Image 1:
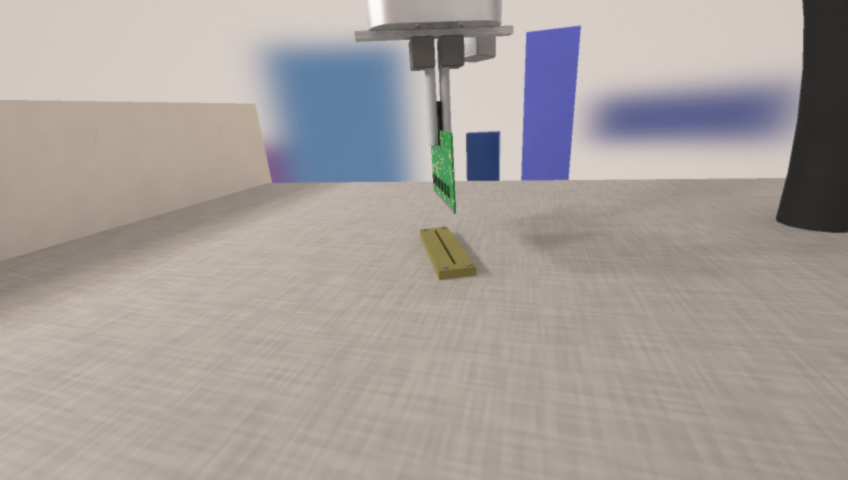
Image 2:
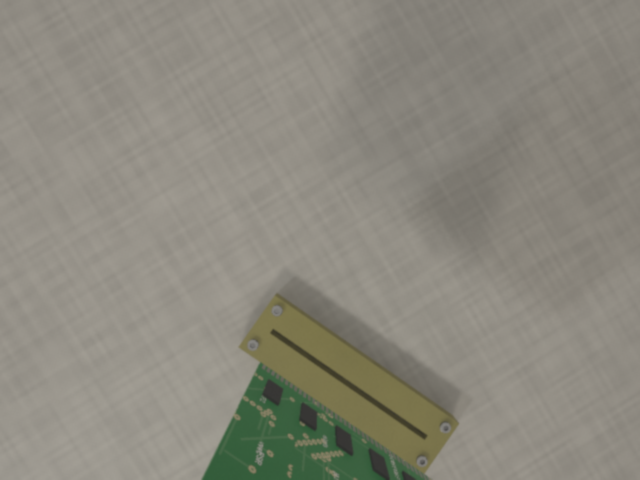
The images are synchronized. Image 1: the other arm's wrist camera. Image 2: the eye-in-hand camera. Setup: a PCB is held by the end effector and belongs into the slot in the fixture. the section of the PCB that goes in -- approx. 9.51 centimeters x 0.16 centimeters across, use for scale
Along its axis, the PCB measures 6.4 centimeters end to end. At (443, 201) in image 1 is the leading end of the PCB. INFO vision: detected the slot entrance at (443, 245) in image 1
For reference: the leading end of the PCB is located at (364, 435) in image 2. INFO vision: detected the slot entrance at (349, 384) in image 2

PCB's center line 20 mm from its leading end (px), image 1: (442, 179)
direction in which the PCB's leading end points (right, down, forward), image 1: [0.08, 0.94, 0.34]
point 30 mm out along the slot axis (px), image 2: (356, 416)
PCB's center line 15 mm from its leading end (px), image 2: (370, 462)
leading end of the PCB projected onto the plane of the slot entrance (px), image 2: (352, 383)
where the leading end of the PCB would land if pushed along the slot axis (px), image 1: (445, 245)
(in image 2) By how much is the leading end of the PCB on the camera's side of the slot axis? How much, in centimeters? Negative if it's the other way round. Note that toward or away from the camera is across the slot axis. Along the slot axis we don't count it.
0.02
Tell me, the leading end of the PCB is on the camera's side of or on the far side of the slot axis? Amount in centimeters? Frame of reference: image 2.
0.02 cm to the camera's side
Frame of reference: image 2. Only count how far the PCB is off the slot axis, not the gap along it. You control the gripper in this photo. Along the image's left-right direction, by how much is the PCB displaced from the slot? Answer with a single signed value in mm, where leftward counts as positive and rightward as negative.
-1.6 mm
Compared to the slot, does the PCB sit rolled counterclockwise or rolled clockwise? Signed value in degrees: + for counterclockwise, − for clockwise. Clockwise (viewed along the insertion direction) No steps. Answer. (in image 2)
0
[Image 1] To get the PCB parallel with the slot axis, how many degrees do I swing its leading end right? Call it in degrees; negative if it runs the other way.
-1
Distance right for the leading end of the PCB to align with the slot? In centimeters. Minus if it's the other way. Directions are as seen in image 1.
-0.15
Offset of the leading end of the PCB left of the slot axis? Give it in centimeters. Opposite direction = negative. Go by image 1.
-0.15
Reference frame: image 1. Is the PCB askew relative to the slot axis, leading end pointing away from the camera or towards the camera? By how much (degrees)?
0 deg
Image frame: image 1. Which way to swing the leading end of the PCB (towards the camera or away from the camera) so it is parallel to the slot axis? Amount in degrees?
0 deg
